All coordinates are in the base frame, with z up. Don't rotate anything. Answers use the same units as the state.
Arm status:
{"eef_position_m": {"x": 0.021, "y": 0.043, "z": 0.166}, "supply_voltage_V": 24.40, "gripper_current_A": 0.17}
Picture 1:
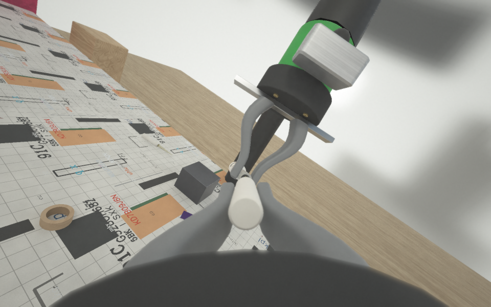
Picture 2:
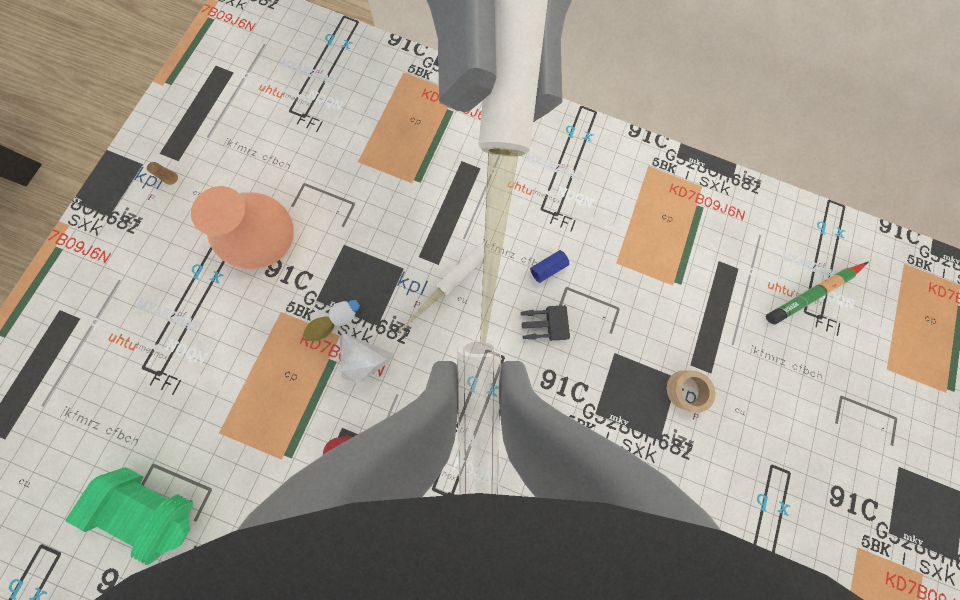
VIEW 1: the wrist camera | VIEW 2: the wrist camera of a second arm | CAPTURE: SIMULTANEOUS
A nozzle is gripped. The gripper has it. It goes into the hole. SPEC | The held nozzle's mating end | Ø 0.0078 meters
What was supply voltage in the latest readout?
24.40 V
